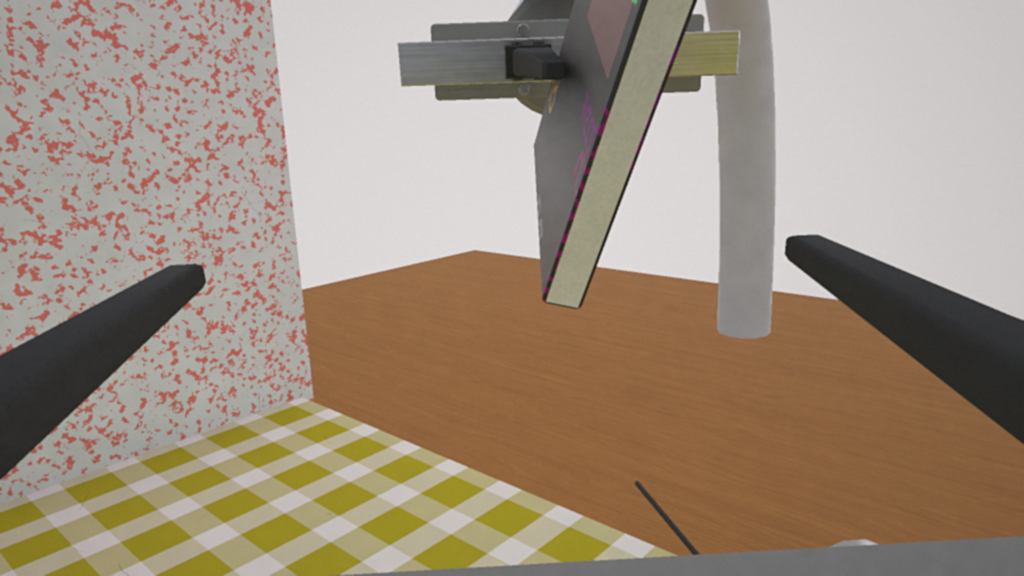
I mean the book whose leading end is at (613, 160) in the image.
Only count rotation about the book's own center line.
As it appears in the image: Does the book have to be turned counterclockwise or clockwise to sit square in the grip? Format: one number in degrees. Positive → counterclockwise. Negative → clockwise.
16
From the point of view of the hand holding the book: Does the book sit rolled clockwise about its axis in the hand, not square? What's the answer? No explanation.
no
